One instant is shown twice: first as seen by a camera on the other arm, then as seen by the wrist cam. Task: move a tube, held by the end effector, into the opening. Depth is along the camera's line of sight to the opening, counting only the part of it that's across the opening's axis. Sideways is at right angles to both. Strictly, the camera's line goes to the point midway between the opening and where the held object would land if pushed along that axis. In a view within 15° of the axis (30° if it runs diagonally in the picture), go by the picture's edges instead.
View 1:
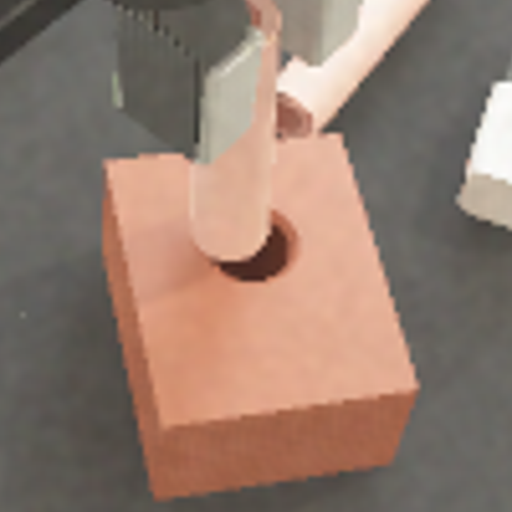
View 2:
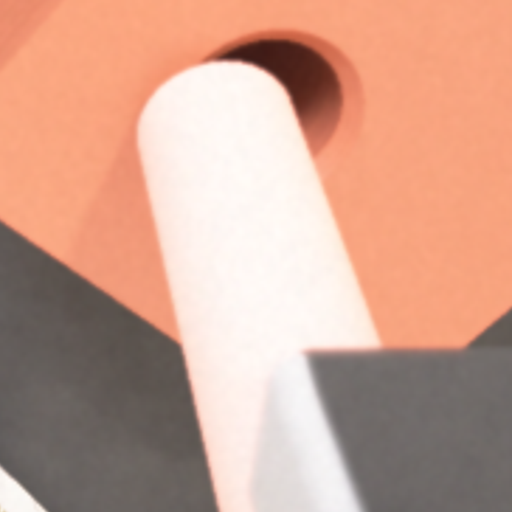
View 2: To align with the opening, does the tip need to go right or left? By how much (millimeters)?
right, 4.1 mm
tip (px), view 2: (214, 129)
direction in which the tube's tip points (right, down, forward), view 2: [-0.01, -0.66, 0.75]
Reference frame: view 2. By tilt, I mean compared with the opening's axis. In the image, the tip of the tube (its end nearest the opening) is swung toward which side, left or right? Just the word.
right
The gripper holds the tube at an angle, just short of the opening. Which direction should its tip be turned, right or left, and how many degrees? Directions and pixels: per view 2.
Left, 3 degrees
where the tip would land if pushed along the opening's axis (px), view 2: (212, 124)
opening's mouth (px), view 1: (251, 243)
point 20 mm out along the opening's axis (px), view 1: (263, 170)
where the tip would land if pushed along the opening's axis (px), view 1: (229, 230)
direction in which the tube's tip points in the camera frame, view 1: [0.04, 0.48, 0.88]
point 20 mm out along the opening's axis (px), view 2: (323, 245)
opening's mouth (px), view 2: (266, 119)
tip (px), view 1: (229, 226)
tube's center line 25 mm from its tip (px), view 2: (273, 329)
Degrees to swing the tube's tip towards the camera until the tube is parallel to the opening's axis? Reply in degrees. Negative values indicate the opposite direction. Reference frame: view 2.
-6
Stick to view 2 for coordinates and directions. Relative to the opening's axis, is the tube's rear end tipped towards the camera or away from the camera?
away
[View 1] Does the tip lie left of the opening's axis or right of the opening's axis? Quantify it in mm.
left, 4.0 mm
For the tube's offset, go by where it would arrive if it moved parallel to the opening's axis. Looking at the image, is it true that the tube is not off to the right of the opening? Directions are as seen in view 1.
Yes
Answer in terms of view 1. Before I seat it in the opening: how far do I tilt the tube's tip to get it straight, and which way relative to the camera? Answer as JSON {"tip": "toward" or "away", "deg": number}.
{"tip": "toward", "deg": 6}
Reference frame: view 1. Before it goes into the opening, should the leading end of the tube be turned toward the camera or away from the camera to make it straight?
toward
